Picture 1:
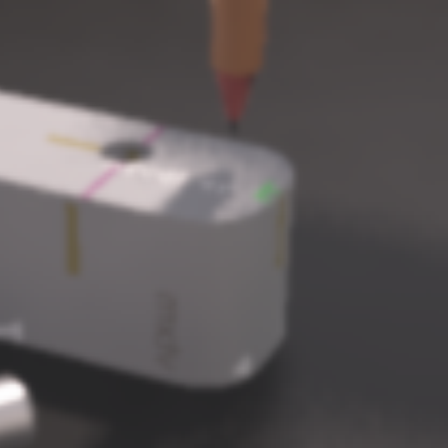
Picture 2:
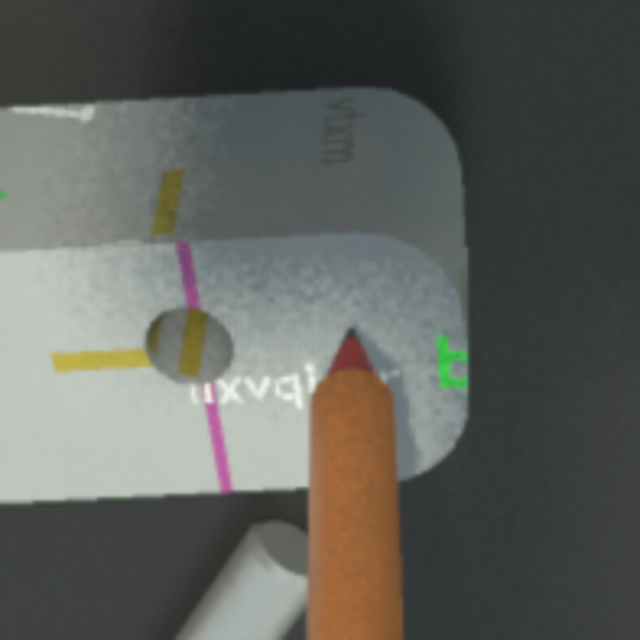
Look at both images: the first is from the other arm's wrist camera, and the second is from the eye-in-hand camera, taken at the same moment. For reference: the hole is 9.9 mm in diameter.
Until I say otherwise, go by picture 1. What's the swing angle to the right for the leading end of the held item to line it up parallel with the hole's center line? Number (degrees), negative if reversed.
1.0
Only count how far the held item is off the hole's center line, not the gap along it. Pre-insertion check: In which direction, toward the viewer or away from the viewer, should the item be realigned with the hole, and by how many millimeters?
Away from the viewer, 4 mm
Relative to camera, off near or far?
Near
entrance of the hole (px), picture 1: (126, 151)
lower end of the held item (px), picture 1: (232, 133)
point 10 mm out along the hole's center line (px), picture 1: (126, 98)
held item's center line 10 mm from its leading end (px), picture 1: (235, 80)
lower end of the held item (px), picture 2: (351, 331)
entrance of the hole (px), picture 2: (189, 347)
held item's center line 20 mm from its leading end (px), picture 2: (352, 447)
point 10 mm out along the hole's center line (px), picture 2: (181, 399)
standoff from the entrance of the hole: 5 mm
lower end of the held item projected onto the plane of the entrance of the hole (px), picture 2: (352, 303)
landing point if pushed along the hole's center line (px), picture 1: (231, 162)
